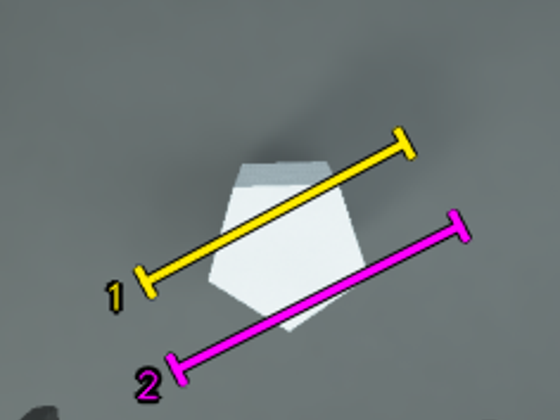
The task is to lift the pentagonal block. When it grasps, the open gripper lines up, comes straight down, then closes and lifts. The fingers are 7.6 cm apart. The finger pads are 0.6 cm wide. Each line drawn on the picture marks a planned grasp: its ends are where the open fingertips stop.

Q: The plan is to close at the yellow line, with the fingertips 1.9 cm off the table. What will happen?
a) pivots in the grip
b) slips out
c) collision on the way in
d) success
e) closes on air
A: d
